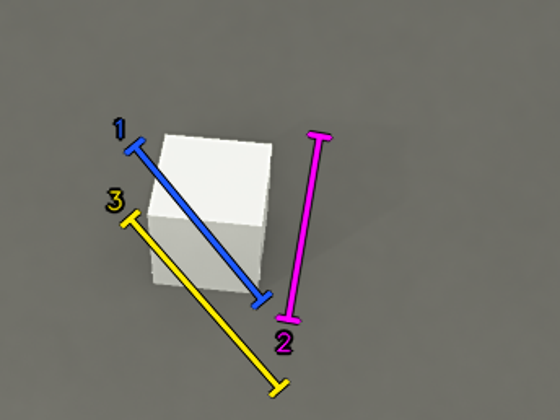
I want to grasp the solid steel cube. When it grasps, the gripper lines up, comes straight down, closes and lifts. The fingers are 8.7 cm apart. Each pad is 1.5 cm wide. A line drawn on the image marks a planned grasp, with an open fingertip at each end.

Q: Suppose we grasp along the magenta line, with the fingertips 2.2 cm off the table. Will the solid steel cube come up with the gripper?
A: No.
